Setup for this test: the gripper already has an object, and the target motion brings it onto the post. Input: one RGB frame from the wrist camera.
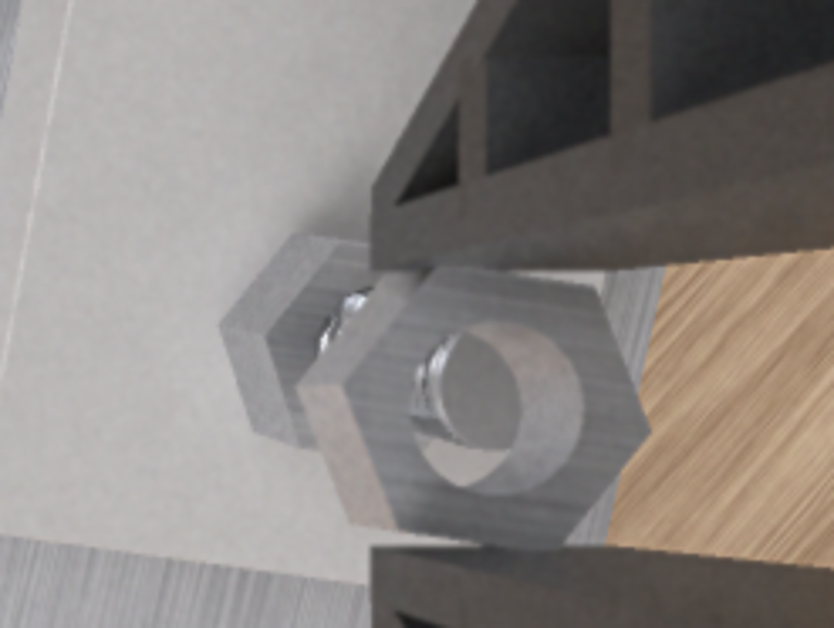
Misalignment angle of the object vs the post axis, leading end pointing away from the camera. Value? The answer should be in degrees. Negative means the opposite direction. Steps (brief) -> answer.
If it were straight, the object would be seen about 30° from end-on
It's seen about 21° from end-on
Its rear end leans 30 - 21 = 9° nearer to the camera, so its leading end points further from the camera
Answer: 9
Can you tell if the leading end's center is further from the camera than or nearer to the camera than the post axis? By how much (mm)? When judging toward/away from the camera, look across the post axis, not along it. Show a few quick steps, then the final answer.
Leading end at x=439, y=408, post at x=502, y=382
Gap along the axis ≈ 12.1 mm
Pushed straight on, it lands at x=347, y=383
Its miss has a component of 148.5 px nearer to the camera
Scale that way ≈ 13.61 px/mm
Offset = 148.5 / 13.61 = 10.9 mm
Answer: nearer, 10.9 mm
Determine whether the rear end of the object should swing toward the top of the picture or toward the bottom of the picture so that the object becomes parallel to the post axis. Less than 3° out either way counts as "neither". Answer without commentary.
down
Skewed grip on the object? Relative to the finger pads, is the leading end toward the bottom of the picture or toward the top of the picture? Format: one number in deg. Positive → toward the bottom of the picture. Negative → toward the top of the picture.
0
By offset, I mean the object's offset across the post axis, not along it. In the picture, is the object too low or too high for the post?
It's too low in the picture.
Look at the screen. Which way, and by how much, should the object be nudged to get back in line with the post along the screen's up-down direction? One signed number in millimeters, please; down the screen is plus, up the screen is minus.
-2.6 mm
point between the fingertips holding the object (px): x=493, y=408
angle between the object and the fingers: 0°
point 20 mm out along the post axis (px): x=685, y=425
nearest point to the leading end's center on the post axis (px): x=606, y=406
